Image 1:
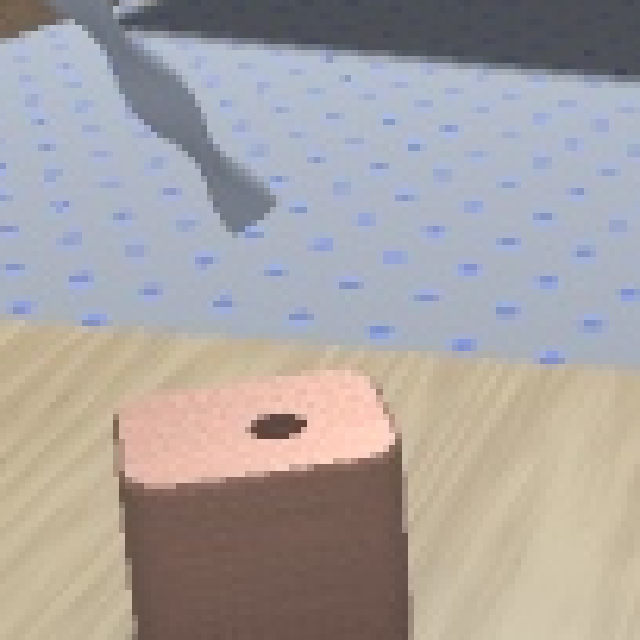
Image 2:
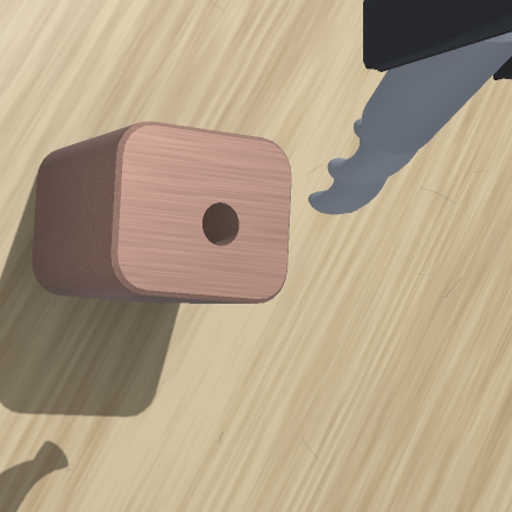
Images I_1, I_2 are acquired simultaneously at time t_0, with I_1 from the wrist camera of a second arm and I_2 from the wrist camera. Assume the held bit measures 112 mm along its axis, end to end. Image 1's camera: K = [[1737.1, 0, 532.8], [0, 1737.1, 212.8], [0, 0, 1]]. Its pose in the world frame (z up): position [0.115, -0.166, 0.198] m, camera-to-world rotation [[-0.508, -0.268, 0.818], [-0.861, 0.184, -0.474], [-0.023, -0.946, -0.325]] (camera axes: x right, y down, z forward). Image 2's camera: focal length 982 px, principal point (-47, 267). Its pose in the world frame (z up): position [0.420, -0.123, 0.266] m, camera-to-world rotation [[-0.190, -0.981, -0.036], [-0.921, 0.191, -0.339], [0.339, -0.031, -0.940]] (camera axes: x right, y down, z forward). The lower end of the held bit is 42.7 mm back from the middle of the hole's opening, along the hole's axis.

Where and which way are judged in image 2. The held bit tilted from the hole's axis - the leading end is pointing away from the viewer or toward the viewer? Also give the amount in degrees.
31° away

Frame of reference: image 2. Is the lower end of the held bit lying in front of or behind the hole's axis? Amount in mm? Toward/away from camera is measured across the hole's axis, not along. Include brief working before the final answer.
Image 2: leading end at (334, 202), hole at (220, 224)
Image 1: leading end at (256, 218), hole at (277, 426)
Let g be the gap along the axis, d the offset away from image 2's camera, and s the offset downward in image 2
s ≈ -1.8 mm
In image 2 it looks 24.4 mm out along the axis: 0.58 g + 0.82 d = 24.4
In image 1 it looks 39.3 mm out along the axis: 0.9 g + 0.12 d - 0.41 s = 39.3
Solving: g = 42.9 mm, d = -0.6 mm
Answer: 0.6 mm in front

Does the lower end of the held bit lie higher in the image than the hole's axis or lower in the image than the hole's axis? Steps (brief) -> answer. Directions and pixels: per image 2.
Leading end at (334, 202), hole at (220, 224)
Gap along the axis ≈ 42.7 mm
Pushed straight in, it lands at (218, 217)
Its miss has a component of 7.1 px toward the top of the picture
Scale that way ≈ 3.83 px/mm
Offset = 7.1 / 3.83 = 1.9 mm
Answer: Higher

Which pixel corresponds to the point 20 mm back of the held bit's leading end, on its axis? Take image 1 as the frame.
(190, 136)

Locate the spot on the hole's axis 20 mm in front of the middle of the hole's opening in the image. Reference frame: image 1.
(270, 332)

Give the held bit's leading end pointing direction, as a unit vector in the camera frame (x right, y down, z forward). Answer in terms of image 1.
[0.55, 0.76, 0.33]

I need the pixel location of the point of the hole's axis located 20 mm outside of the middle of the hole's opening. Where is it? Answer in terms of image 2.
(270, 218)

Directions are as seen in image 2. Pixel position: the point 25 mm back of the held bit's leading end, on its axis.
(355, 175)

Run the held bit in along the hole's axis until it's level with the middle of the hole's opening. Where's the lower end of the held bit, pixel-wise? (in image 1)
(272, 423)
